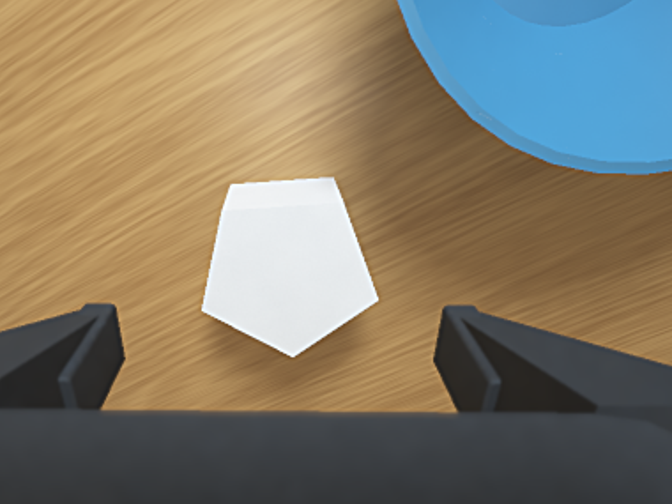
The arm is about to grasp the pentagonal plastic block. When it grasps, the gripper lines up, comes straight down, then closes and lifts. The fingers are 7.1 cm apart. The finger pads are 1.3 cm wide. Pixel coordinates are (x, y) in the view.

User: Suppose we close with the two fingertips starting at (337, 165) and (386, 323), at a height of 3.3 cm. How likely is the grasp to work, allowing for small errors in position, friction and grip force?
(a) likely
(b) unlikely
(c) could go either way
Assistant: c
